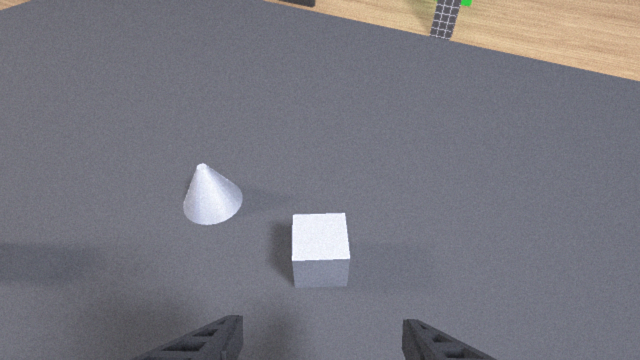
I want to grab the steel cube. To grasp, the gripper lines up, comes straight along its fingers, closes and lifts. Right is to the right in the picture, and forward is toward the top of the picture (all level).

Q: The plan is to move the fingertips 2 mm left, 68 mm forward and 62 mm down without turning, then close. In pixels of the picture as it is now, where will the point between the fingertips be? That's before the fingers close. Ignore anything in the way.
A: [317, 258]

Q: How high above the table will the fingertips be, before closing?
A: 29 mm

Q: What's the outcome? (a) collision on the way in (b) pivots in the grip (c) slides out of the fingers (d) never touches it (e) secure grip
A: e
